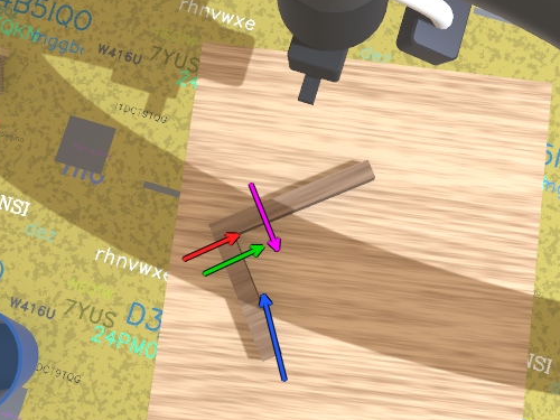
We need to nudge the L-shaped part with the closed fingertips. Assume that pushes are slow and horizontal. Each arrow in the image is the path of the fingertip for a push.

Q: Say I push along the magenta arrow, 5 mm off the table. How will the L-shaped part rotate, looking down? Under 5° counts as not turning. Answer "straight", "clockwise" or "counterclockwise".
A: straight
